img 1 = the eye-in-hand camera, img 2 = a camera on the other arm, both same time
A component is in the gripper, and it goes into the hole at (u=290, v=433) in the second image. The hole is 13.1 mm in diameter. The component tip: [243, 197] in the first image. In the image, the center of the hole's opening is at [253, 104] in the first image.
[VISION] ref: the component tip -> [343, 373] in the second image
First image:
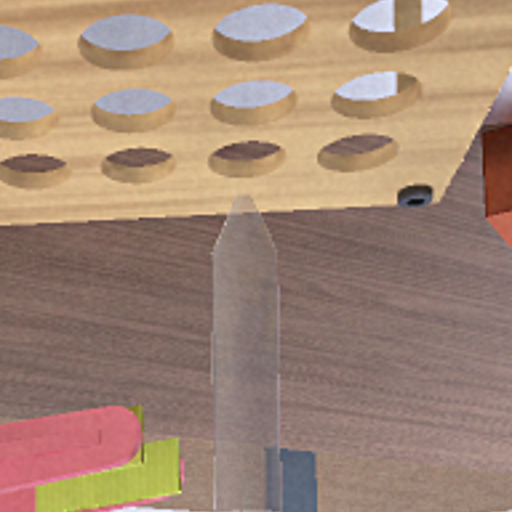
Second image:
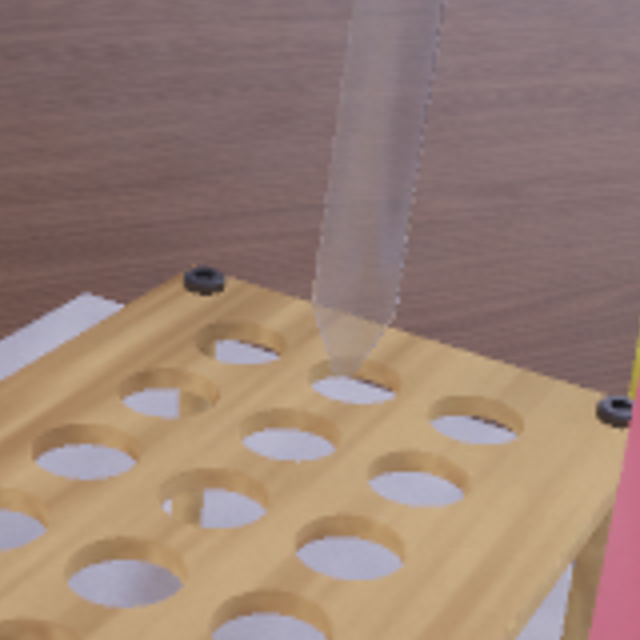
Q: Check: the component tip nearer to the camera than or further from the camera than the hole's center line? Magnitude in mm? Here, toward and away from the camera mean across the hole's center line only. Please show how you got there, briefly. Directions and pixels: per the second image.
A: The second image: tip at [343, 373], hole at [290, 433]
The first image: tip at [243, 197], hole at [253, 104]
Let g be the gap along the axis, d the offset away from the second image's camera, and s the offset to the right in the second image
s ≈ 5.8 mm
In the second image it looks 7.8 mm out along the axis: 0.87 g + 0.5 d - 0.01 s = 7.8
In the first image it looks -1.8 mm across the axis (right is positive): 0.93 d + 0.37 s = -1.8
Solving: g = 11.5 mm, d = -4.2 mm
Answer: nearer, 4.2 mm

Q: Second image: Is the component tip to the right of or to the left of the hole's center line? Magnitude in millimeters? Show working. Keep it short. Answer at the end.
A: Tip at [343, 373], hole at [290, 433]
Gap along the axis ≈ 11.4 mm
Pushed straight in, it lands at [334, 455]
Its miss has a component of 46.3 px to the right
Scale that way ≈ 8.01 px/mm
Offset = 46.3 / 8.01 = 5.8 mm
Answer: right, 5.8 mm

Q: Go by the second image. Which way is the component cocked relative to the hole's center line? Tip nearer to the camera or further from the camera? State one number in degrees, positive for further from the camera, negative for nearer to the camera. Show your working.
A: Tip at [343, 373]
30 mm back along its center line: [377, 146]
If it were straight, that would be at [369, 143]
The difference has a component of 1.8 px nearer to the camera
At about 2.95 px/mm, that's 1.8 / 2.95 = 0.6 mm
Its tail end leans asin(0.6 / 30) = 1° that way, so its tip points further from the camera
Answer: 1

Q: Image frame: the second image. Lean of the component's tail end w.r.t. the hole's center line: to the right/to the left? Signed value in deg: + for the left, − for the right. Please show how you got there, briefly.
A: Tip at [343, 373]
30 mm back along its center line: [377, 146]
If it were straight, that would be at [369, 143]
The difference has a component of 8.1 px to the right
At about 8.7 px/mm, that's 8.1 / 8.7 = 0.9 mm
Its tail end leans asin(0.9 / 30) = 2° that way, so its tip points to the left
Answer: -2
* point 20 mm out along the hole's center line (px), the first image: [255, 232]
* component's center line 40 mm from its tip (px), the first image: [246, 451]
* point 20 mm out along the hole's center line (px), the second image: [304, 290]
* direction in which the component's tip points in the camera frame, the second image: [-0.16, 0.91, 0.38]
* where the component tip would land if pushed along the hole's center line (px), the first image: [242, 128]

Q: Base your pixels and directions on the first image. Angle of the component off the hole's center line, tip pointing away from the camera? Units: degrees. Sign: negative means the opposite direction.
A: -2

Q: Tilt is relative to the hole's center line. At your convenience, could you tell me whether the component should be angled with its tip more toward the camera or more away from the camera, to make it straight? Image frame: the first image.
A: Away
